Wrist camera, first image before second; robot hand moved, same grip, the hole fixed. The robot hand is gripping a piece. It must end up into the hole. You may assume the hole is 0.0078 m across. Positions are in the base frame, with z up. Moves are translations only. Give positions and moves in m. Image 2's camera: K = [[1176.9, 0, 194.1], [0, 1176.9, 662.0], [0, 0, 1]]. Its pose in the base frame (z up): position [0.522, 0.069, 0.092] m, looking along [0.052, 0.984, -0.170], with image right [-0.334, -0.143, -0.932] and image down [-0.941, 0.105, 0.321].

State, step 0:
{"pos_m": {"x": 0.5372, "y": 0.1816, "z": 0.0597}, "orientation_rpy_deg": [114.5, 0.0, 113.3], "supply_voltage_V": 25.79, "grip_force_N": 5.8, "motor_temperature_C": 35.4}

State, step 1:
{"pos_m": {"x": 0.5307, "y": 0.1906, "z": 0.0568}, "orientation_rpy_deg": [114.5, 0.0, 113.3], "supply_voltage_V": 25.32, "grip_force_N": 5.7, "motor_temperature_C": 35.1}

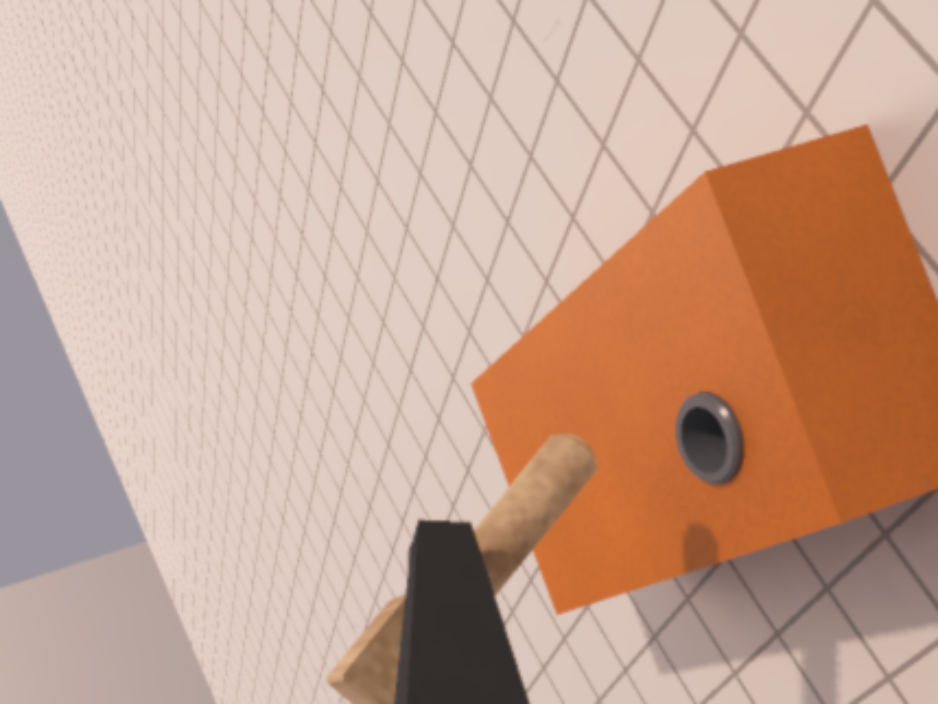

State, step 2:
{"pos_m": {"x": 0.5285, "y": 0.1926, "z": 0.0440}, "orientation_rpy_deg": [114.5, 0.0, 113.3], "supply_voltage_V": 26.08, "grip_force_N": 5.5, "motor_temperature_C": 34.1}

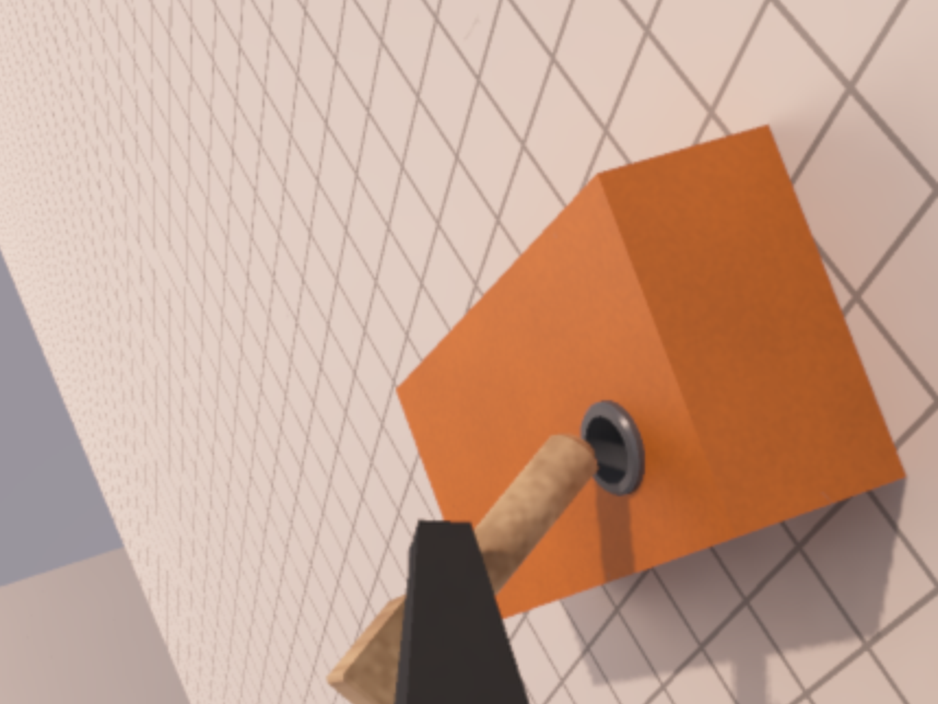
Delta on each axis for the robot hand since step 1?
{"x": -0.0022, "y": 0.0020, "z": -0.0128}
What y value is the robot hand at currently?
0.1926
